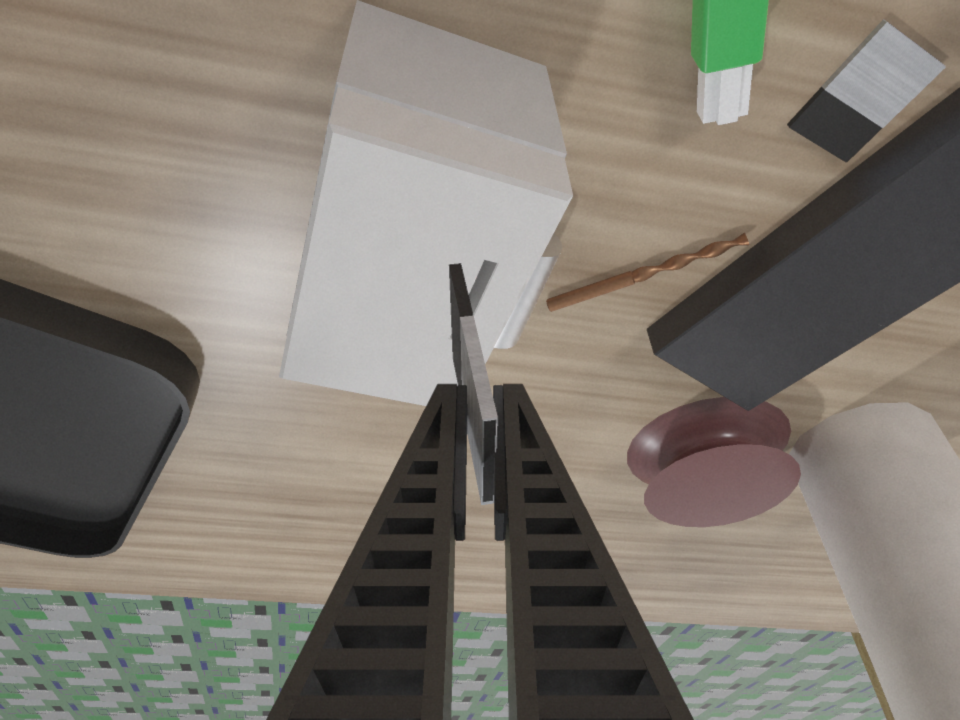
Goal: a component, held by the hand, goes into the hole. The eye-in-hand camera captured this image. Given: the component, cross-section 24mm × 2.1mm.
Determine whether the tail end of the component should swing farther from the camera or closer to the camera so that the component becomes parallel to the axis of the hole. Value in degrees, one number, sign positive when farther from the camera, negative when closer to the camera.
-3
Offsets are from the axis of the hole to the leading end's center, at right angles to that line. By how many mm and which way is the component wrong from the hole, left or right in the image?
3.2 mm left
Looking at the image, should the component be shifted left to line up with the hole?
No
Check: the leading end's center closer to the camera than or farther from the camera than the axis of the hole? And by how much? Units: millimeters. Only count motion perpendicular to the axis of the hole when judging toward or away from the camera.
closer, 20.6 mm
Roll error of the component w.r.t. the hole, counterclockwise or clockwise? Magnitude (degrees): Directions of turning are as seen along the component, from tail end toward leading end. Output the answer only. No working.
counterclockwise, 19 degrees
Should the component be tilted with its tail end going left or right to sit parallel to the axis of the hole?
left
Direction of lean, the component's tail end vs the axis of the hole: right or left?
right
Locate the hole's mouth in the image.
(472, 303)
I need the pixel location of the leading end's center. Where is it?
(456, 313)
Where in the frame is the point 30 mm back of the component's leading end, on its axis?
(486, 454)
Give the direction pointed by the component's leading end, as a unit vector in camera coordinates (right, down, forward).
[-0.17, -0.75, 0.64]
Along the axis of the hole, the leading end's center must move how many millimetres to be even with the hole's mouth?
25.4 mm
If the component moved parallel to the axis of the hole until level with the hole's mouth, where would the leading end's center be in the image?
(455, 228)
